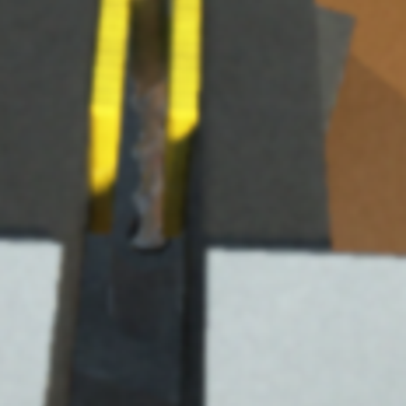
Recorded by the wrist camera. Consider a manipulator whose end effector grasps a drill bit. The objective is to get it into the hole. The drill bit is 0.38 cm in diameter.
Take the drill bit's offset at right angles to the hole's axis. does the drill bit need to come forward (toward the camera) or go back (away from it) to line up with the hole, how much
back, 1.6 mm
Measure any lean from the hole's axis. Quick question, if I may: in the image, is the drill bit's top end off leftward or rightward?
It is off 2° leftward.
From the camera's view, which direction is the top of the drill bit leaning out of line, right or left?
Left
